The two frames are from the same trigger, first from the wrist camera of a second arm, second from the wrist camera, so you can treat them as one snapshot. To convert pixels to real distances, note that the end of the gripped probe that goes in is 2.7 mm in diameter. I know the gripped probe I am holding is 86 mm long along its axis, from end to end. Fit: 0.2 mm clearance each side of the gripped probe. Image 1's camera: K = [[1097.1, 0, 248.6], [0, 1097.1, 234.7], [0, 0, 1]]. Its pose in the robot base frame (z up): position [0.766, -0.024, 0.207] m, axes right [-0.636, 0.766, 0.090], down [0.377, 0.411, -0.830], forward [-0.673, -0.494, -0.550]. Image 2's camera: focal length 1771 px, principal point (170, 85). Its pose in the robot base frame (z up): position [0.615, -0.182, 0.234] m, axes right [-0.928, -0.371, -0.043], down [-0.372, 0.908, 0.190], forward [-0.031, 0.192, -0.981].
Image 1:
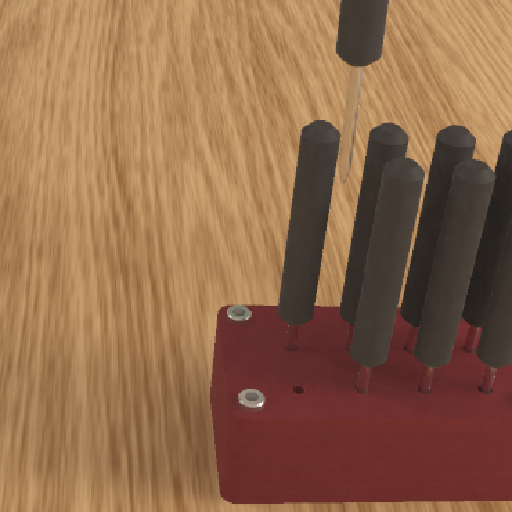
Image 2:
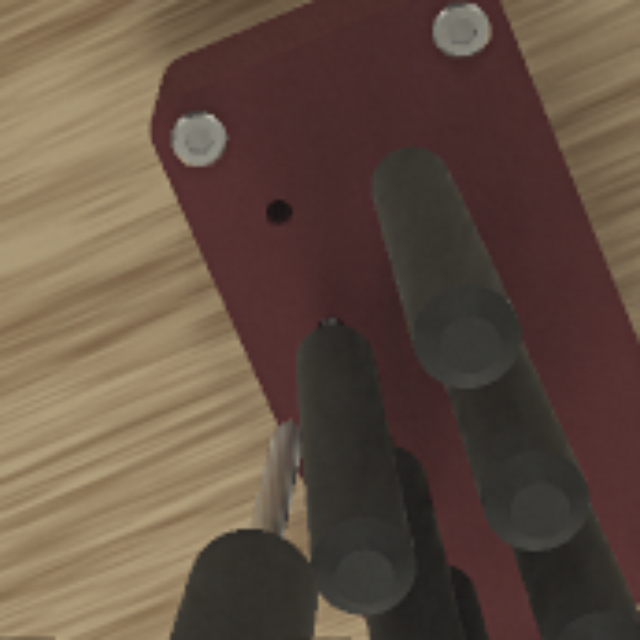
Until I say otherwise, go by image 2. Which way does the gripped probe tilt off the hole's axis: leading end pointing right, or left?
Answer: Right
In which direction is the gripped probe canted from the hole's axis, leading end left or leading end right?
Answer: Right
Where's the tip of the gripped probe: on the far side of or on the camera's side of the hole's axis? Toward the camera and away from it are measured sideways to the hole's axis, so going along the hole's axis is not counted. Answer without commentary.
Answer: Far side
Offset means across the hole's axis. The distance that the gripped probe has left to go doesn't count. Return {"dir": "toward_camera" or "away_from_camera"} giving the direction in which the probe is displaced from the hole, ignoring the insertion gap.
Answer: {"dir": "away_from_camera"}
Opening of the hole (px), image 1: (298, 388)
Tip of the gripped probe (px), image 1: (342, 184)
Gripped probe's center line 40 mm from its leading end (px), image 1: (362, 16)
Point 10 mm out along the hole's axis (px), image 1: (303, 357)
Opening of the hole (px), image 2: (279, 213)
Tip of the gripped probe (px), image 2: (291, 421)
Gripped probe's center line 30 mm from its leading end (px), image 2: (256, 575)
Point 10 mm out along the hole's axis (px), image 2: (280, 236)
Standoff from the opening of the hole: 0.059 m
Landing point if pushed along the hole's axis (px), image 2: (280, 235)
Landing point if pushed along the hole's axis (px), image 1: (309, 391)
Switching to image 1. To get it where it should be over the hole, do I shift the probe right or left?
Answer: left
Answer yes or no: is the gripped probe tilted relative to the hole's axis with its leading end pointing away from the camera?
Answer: Yes
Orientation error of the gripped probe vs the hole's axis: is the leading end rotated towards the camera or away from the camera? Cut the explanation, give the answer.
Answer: Away
